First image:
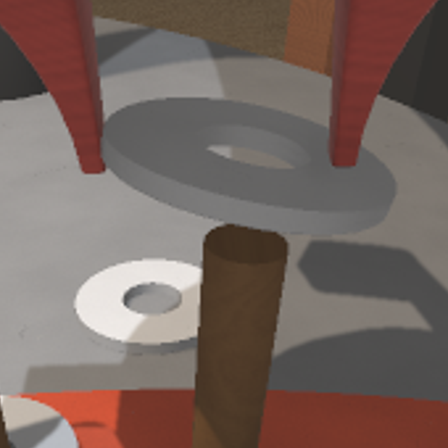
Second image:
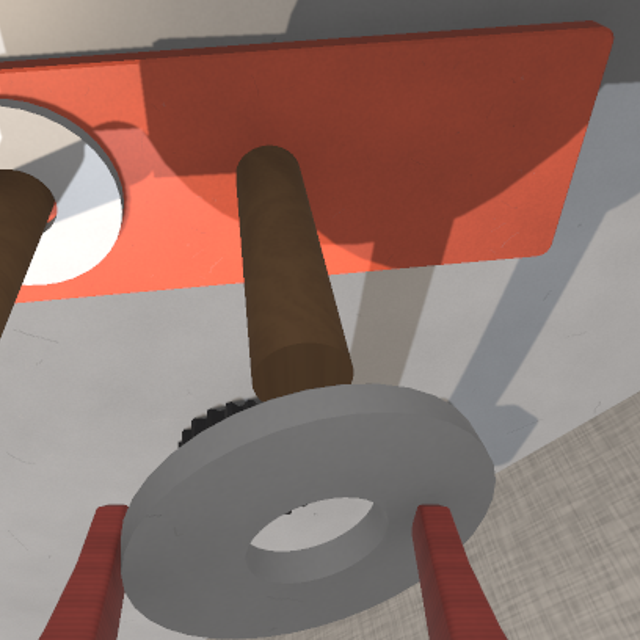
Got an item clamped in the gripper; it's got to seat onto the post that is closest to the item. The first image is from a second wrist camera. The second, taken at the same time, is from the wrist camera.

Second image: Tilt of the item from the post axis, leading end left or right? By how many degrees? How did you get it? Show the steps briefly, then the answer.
Leading end at (308, 511)
10 mm back along its center line: (334, 596)
If it were straight, that would be at (321, 599)
The difference has a component of 12.7 px right
At about 9.29 px/mm, that's 12.7 / 9.29 = 1.4 mm
Its back end leans asin(1.4 / 10) = 8° that way, so its leading end points left
Answer: Left, 8°
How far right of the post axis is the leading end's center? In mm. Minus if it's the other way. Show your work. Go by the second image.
Leading end at (308, 511), post at (303, 379)
Gap along the axis ≈ 16.9 mm
Pushed straight on, it lands at (292, 399)
Its miss has a component of 13.7 px left
Scale that way ≈ 7.0 px/mm
Offset = 13.7 / 7.0 = 2.0 mm
Answer: -2.0
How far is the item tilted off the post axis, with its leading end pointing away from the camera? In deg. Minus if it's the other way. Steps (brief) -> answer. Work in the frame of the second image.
If it were straight, the item would be seen about 61° from end-on
It's seen about 61° from end-on
Its back end leans 61 - 61 = 0°
Answer: 0
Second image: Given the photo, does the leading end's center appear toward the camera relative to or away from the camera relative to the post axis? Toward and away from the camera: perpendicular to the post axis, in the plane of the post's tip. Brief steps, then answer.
The second image: leading end at (308, 511), post at (303, 379)
The first image: leading end at (247, 167), post at (246, 242)
Let g be the gap along the axis, d the offset away from the second image's camera, and s the offset to the right in the second image
s ≈ -2.0 mm
In the second image it looks 15.5 mm out along the axis: 0.76 g + 0.65 d + 0.01 s = 15.5
In the first image it looks 12.4 mm out along the axis: 0.87 g - 0.49 d + 0.11 s = 12.4
Solving: g = 16.9 mm, d = 4.2 mm
Answer: Away
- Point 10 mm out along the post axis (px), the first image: (251, 193)
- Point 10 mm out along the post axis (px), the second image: (313, 440)
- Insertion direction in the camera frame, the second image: [-0.09, -0.59, 0.80]
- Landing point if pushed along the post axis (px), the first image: (238, 254)
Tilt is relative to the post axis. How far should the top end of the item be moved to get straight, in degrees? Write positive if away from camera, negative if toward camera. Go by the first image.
-2°
